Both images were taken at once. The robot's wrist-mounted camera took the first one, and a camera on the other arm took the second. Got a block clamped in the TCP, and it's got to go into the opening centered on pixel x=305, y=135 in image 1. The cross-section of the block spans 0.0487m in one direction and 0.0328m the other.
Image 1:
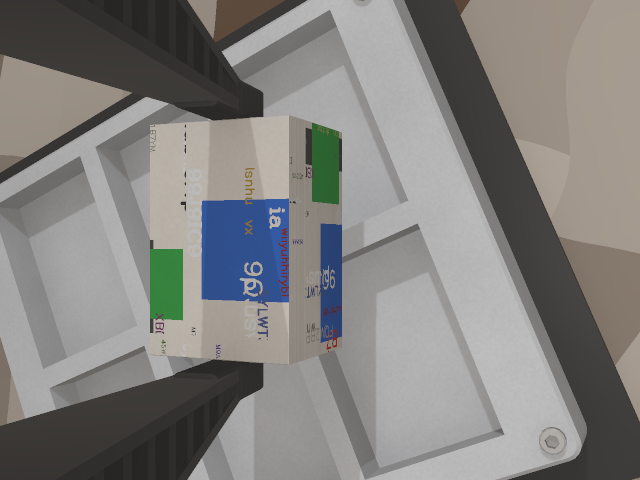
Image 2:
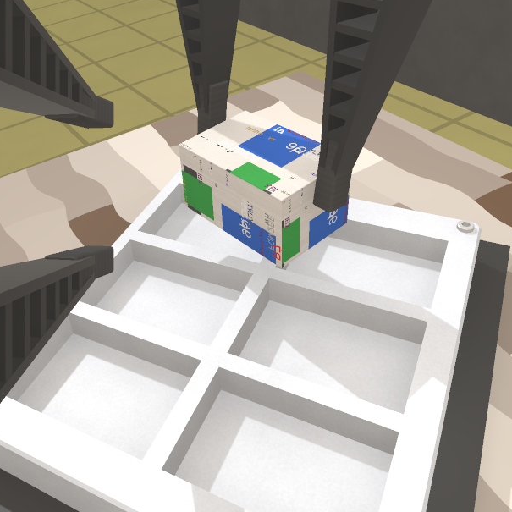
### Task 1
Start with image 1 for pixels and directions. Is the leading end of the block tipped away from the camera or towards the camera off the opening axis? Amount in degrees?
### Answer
0°
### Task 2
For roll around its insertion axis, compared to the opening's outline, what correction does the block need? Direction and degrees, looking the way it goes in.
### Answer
Counterclockwise 23°
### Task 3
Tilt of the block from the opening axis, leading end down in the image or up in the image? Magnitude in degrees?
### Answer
1° up
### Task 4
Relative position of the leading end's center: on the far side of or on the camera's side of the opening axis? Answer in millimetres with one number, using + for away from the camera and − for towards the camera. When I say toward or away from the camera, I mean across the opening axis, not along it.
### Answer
-5.1
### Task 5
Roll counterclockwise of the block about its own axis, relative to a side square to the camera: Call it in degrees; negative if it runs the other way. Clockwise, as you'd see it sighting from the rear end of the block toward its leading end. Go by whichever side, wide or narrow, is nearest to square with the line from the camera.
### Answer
0
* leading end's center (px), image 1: x=277, y=239
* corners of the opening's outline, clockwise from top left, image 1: x=213, y=77, x=329, y=9, x=408, y=200, x=281, y=258
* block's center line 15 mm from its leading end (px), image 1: x=246, y=239
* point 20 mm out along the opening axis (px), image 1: x=269, y=124
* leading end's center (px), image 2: x=262, y=214
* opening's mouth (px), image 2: x=215, y=219
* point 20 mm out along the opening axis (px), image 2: x=212, y=178
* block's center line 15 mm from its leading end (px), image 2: x=262, y=180
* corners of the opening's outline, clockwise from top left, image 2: x=179, y=183, x=292, y=207, x=259, y=263, x=137, y=230
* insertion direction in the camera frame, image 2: [0.11, 0.82, 0.56]
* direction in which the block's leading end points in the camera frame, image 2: [0.12, 0.81, 0.57]
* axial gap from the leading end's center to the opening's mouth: 16.4 mm
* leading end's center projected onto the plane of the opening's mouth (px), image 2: x=263, y=248
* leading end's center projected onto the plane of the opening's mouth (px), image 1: x=306, y=240
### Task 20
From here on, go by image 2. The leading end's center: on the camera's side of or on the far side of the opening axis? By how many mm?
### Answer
19.6 mm to the camera's side
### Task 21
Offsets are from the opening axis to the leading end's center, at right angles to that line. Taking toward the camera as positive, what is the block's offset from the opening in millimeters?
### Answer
19.6 mm
